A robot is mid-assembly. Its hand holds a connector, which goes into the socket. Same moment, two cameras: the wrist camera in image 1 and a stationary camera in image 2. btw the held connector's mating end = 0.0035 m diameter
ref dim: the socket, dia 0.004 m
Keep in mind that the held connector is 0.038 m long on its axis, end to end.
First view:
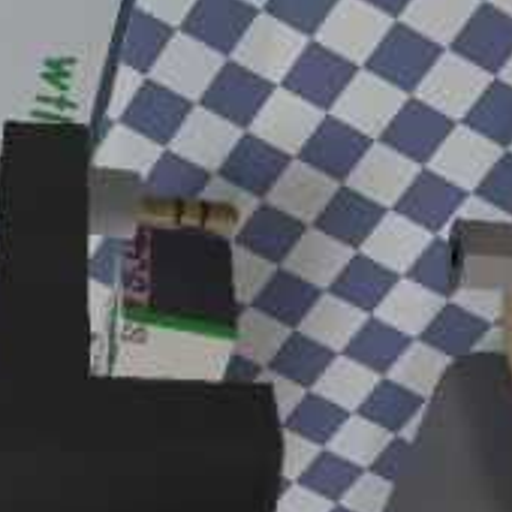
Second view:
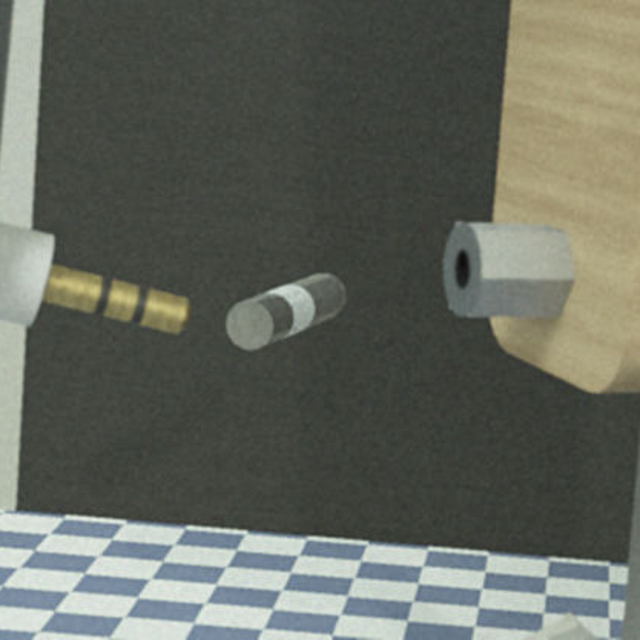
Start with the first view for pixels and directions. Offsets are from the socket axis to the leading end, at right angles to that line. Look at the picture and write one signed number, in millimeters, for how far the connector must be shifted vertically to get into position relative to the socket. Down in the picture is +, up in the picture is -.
+2.7 mm
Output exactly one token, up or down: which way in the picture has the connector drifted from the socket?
up
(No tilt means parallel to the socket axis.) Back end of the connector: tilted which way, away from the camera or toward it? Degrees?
Toward the camera, 15°
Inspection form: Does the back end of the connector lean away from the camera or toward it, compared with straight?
The back end leans 15° toward the camera.
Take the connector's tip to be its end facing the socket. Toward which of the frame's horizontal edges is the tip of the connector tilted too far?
Toward the bottom edge
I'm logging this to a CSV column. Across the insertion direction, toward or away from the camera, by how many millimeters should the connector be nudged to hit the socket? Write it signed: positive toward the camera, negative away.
4.2
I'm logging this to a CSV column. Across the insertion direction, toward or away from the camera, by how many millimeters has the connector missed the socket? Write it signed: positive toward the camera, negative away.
-4.2
